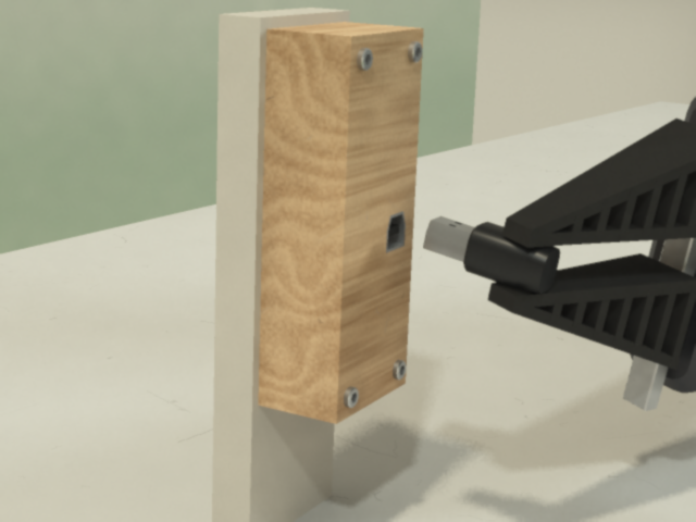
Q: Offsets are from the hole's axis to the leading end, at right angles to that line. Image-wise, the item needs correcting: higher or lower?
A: Lower
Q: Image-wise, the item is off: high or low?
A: High
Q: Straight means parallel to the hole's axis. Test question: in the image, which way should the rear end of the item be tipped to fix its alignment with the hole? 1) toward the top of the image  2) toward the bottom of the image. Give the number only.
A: 1
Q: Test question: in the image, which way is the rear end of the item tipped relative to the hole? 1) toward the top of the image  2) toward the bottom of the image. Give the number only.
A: 2
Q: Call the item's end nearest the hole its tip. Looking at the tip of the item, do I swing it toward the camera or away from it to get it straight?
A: Away
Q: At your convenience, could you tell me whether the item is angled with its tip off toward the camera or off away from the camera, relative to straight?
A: Toward
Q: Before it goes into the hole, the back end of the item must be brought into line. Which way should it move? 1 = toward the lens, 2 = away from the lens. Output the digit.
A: 1
